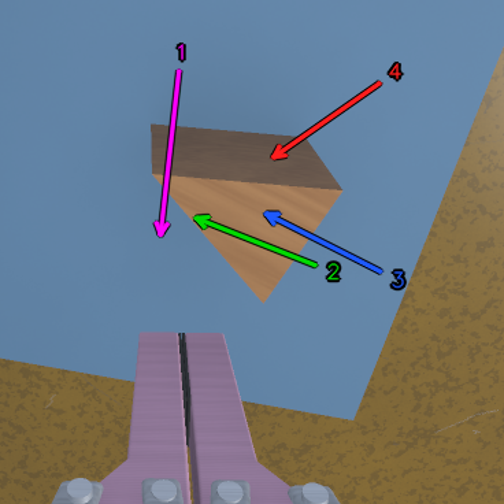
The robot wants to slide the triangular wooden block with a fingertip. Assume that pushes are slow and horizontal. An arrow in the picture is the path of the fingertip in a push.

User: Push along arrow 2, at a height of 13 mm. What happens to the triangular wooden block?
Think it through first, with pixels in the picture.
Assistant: The push goes from [315, 265] to [196, 218].
In the picture, it goes mostly left.
The center of mass is at [242, 192]. Projected to the push's height, it's at [239, 183].
The push's line passes below the center of mass.
Pushing left, below the center of mass, turns it clockwise.
Answer: It slides, and turns clockwise by about 65° (seen from above).
